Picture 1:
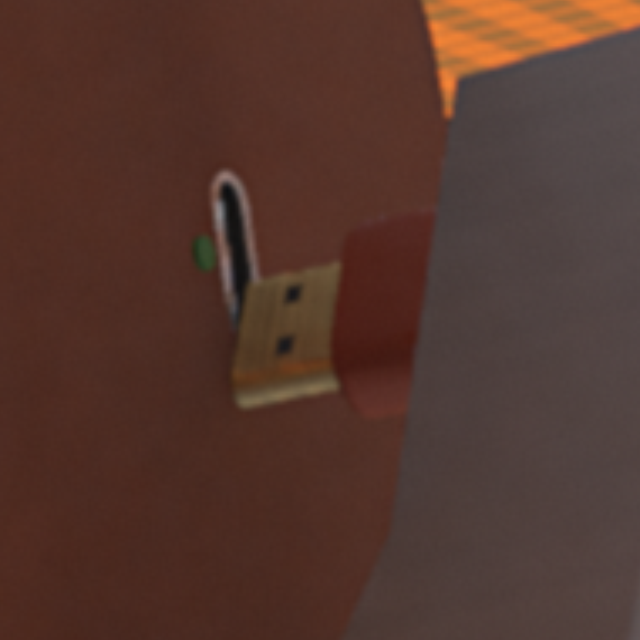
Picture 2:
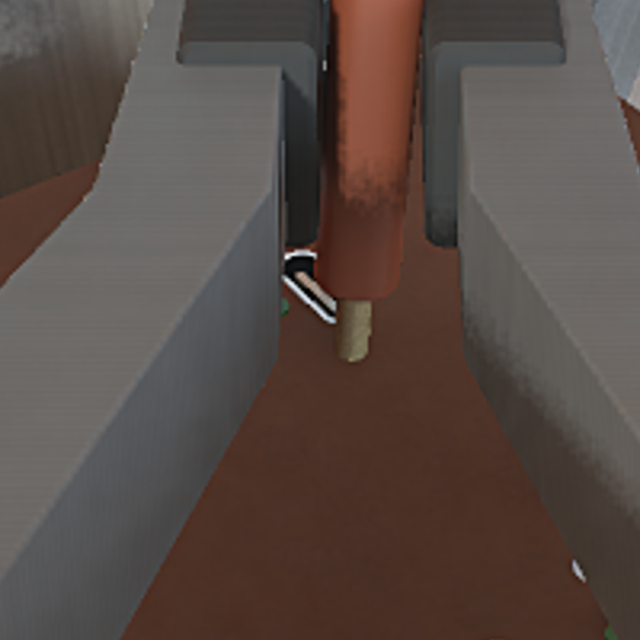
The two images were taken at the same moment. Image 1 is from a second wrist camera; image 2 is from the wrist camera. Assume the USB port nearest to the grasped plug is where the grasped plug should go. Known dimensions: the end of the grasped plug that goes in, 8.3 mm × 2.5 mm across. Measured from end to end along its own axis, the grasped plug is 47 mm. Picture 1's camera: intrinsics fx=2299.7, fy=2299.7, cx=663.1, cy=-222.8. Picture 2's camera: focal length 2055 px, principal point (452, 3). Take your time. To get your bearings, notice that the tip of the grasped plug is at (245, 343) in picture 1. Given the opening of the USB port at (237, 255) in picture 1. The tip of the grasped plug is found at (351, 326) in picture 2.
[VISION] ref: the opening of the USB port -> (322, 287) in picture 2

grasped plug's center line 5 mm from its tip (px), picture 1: (324, 327)
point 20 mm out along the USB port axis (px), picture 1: (549, 180)
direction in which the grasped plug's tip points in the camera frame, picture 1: [-0.95, 0.24, 0.20]
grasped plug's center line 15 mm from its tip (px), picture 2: (363, 167)
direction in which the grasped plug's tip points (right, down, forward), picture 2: [-0.08, 0.85, 0.52]
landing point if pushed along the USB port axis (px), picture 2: (351, 329)
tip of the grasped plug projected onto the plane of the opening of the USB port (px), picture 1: (241, 344)
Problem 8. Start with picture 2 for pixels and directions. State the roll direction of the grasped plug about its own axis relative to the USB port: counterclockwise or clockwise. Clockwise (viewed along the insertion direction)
clockwise
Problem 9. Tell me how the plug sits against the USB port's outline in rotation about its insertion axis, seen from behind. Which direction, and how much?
Clockwise, 37 degrees
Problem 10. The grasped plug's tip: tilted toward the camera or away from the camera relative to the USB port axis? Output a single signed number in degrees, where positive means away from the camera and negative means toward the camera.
-1
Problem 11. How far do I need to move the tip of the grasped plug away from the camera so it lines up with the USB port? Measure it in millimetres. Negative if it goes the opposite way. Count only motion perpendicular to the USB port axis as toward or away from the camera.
5
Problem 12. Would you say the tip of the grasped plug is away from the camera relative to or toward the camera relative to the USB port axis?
toward
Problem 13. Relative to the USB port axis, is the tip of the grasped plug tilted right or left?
left
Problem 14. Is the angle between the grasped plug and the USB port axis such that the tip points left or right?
left
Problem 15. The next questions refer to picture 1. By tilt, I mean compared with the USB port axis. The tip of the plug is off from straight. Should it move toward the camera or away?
away
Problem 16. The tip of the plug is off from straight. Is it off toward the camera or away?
toward
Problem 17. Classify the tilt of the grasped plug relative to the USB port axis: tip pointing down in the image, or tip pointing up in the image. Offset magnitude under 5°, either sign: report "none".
none
